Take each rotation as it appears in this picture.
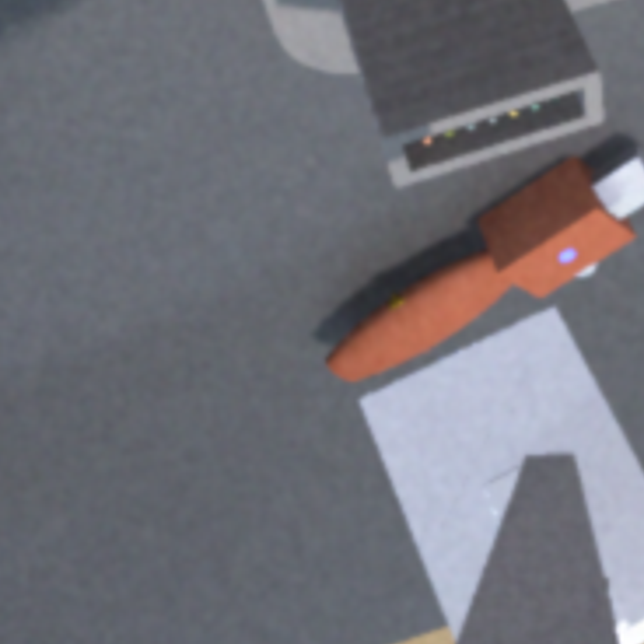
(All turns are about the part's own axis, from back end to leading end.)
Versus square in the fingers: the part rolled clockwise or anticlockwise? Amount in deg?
4° anticlockwise
